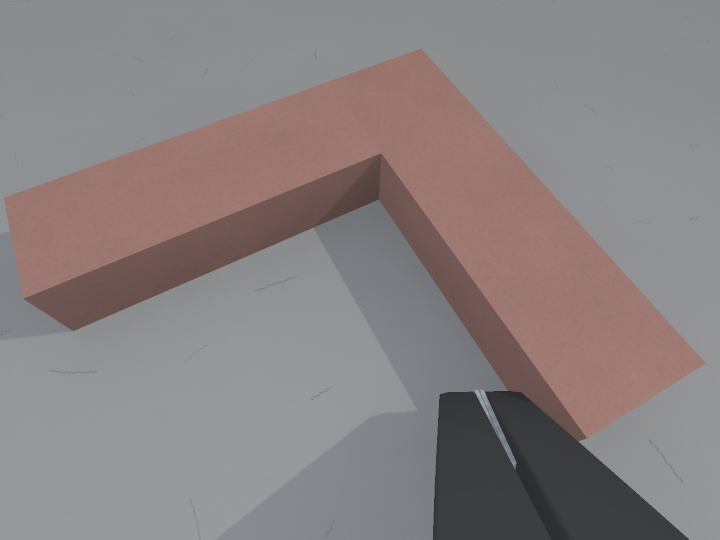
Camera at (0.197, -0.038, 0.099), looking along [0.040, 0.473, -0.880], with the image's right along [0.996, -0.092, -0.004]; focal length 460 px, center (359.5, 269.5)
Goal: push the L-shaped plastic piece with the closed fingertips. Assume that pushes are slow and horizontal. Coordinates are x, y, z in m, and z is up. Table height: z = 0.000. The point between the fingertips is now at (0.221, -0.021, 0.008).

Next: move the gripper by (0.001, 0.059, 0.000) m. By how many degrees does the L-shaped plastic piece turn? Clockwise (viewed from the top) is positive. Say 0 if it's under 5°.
-26
